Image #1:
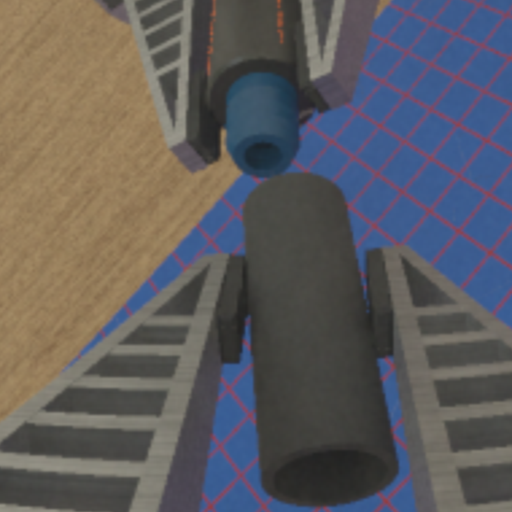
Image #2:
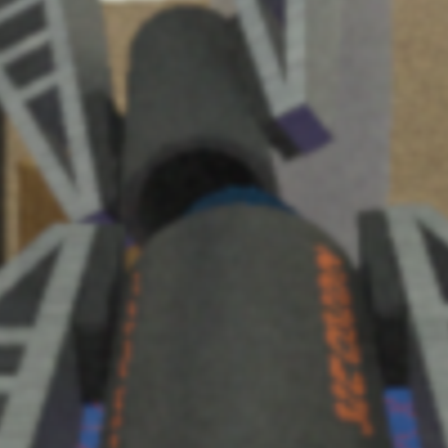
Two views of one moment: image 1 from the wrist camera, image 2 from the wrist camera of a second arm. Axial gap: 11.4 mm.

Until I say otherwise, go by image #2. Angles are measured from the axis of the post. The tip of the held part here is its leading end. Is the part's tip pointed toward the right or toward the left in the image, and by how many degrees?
Toward the right, 3°
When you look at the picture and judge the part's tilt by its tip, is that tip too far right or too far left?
The tip is too far right.
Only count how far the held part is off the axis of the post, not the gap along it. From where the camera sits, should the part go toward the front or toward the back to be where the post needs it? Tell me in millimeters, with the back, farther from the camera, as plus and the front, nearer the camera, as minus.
-2 mm
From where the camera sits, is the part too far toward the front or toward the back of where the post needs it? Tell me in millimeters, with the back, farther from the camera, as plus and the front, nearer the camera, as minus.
+2 mm
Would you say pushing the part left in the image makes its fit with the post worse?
Yes
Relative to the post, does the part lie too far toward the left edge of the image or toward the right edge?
It lies too far toward the left edge.
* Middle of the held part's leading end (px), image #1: (294, 209)
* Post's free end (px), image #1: (263, 156)
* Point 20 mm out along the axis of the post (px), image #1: (265, 255)
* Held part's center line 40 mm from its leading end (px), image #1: (326, 452)
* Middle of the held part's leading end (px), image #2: (202, 208)
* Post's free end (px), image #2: (241, 236)
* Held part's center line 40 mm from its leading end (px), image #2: (188, 69)
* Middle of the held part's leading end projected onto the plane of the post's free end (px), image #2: (199, 261)
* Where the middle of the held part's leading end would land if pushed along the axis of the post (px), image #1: (291, 155)
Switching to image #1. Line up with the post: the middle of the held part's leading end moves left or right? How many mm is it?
Left, 4 mm
